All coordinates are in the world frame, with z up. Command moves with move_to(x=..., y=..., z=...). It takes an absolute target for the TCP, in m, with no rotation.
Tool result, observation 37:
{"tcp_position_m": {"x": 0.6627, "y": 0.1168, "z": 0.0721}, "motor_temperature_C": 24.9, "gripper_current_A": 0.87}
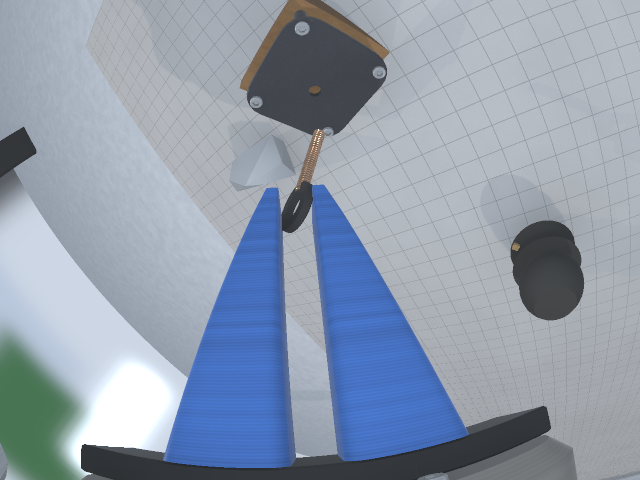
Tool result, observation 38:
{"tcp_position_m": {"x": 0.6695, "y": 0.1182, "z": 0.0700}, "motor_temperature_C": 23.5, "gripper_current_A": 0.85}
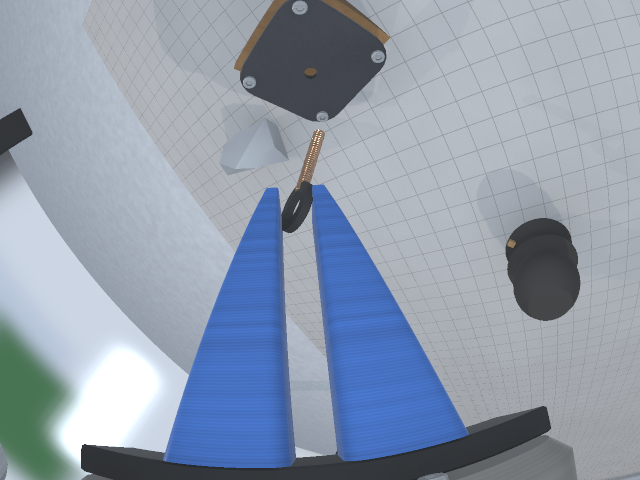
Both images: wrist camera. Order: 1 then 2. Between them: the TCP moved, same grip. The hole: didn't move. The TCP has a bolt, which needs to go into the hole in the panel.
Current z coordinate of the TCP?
0.0700
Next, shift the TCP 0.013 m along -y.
move_to(x=0.6695, y=0.1052, z=0.0700)
